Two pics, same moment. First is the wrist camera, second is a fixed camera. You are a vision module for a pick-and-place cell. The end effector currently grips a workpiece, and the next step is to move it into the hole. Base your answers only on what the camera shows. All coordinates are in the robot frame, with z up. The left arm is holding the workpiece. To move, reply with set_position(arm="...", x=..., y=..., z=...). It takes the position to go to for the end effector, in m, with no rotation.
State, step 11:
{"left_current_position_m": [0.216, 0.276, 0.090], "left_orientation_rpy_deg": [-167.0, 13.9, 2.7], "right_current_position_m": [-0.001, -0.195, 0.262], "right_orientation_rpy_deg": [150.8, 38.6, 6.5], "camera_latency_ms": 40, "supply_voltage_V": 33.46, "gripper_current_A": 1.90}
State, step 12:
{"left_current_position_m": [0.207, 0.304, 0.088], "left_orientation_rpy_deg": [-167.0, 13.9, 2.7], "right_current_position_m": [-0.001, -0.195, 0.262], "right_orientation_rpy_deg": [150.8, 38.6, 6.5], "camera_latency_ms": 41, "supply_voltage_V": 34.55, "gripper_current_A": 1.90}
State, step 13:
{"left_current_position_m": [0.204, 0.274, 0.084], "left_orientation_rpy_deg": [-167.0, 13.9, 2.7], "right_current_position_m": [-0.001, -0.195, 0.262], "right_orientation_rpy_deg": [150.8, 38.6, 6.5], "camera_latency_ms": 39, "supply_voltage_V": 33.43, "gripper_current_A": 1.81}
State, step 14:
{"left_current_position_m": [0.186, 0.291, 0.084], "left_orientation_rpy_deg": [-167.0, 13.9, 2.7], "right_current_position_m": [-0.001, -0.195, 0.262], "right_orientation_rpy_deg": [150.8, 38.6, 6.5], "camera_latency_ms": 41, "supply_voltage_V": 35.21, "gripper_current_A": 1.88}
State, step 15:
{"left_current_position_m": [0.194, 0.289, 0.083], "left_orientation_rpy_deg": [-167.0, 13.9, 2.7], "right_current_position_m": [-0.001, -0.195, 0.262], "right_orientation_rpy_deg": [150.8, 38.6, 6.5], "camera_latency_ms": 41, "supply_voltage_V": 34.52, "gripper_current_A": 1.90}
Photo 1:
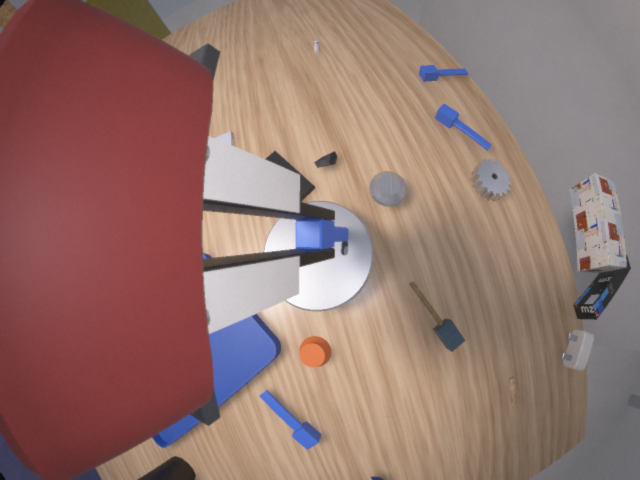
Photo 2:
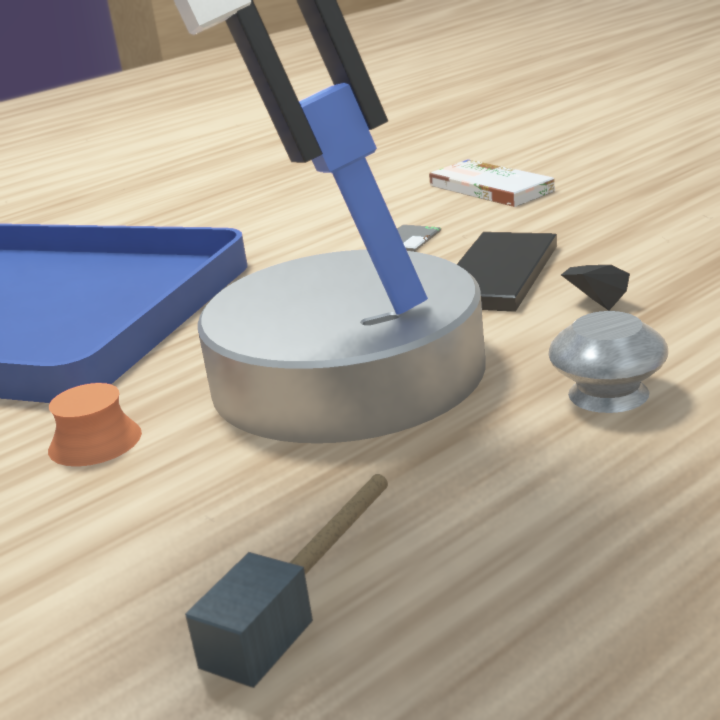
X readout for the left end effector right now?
0.194

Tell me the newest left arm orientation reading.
[-167.0, 13.9, 2.7]

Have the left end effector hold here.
set_position(arm="left", x=0.194, y=0.289, z=0.083)
